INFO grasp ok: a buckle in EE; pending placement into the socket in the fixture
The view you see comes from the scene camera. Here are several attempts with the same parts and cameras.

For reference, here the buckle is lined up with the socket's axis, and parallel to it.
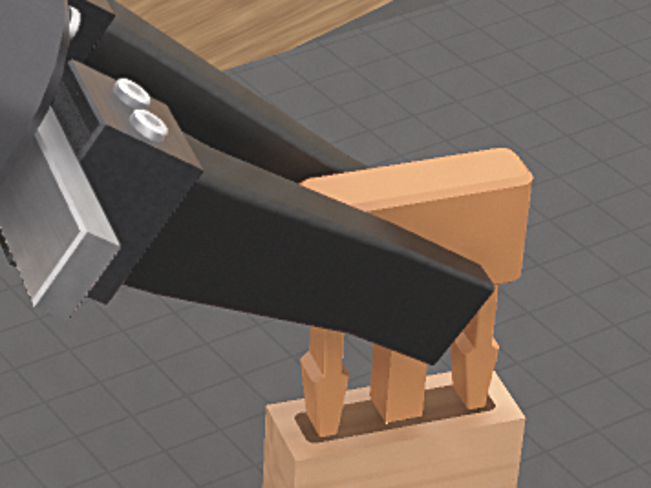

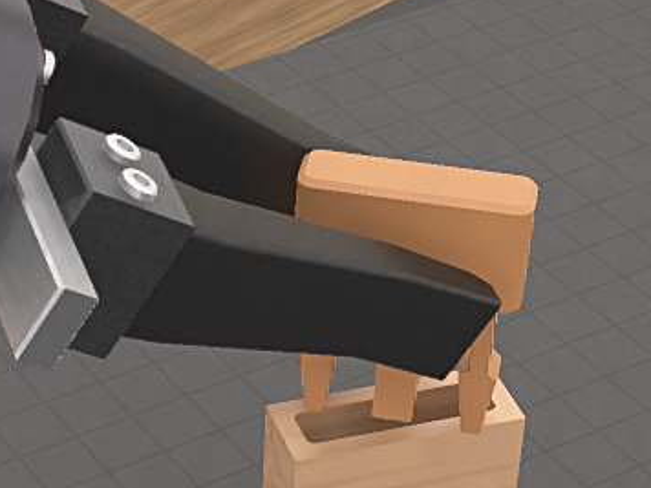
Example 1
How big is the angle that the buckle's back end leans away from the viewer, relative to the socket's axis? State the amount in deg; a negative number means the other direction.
0.2
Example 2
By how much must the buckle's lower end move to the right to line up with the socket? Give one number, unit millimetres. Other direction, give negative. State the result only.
0.2
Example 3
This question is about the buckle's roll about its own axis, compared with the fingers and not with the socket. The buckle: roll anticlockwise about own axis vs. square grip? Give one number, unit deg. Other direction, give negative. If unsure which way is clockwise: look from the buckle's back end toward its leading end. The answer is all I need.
-29.1
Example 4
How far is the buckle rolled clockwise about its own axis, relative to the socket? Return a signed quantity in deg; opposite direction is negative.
29.0
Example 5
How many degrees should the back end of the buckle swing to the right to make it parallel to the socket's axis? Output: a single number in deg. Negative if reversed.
-0.8
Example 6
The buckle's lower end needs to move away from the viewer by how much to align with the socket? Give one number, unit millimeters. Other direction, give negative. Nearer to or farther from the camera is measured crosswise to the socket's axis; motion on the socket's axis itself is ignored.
0.1

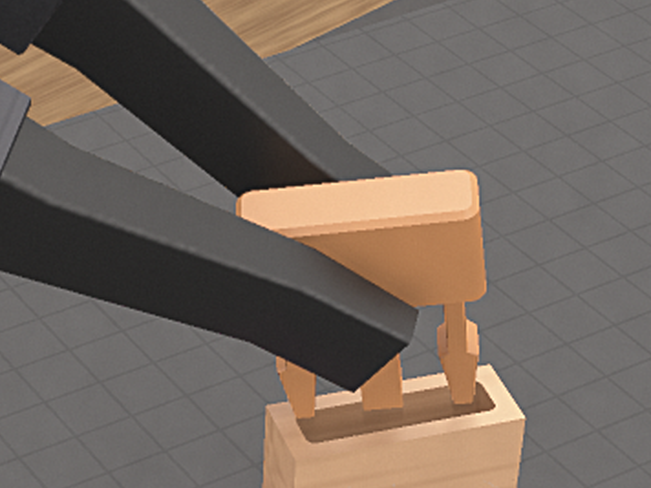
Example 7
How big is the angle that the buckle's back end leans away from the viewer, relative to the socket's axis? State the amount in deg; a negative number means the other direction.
-12.7
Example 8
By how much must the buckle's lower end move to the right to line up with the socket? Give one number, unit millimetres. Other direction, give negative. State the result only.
2.2
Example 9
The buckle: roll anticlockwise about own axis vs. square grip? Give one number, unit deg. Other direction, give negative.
12.6
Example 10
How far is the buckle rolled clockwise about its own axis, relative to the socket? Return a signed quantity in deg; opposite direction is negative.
18.7
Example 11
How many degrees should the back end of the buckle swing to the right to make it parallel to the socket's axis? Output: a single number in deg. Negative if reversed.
8.1
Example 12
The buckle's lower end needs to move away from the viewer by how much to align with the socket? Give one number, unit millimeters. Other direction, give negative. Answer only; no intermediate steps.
0.9

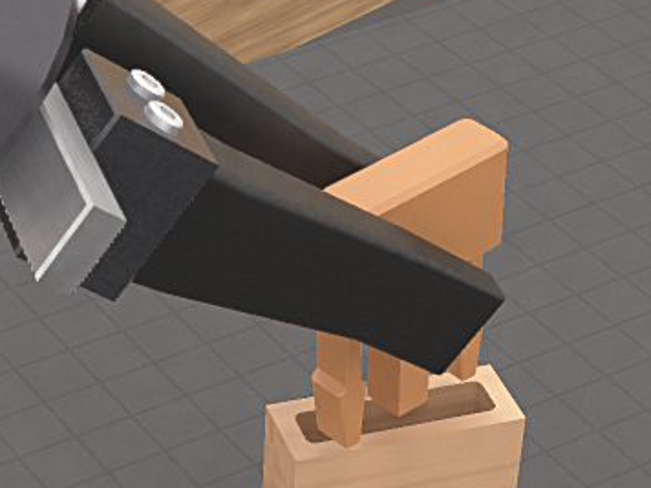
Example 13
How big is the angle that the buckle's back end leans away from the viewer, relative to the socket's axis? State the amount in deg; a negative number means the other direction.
-1.2
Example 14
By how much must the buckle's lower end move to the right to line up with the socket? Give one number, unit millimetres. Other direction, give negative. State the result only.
-0.2
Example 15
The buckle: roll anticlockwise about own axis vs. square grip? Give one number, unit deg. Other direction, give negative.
22.4
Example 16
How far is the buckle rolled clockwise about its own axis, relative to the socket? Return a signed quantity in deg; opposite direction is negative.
-22.4
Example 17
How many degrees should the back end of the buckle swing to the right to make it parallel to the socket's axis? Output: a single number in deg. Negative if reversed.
2.4
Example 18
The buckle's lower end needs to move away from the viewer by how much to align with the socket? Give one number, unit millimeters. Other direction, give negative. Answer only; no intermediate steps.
2.1

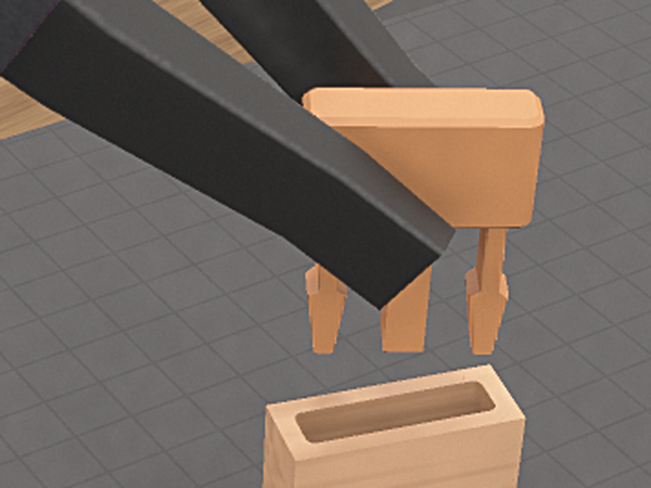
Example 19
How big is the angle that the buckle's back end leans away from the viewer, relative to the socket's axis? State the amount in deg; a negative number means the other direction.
0.0
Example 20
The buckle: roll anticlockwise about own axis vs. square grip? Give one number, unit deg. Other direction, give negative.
21.3
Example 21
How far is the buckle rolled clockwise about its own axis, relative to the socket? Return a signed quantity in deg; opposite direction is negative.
16.6
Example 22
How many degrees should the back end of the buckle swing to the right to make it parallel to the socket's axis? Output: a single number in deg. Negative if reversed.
-0.4
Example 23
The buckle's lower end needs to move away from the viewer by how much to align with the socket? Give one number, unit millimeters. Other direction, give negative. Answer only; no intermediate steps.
-5.4
